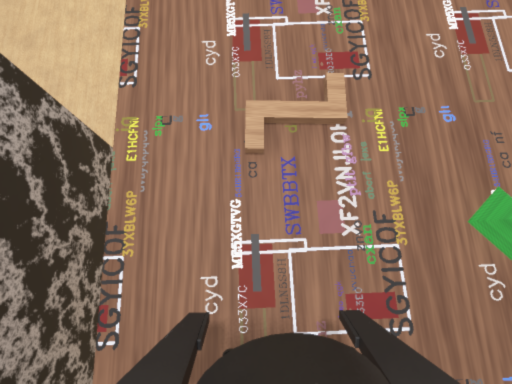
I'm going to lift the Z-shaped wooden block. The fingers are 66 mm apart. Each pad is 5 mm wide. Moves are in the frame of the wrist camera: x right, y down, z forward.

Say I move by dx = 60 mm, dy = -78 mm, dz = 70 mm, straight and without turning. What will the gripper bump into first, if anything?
Nothing

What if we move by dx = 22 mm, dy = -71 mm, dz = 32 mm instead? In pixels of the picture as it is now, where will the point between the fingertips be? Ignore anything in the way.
(307, 178)
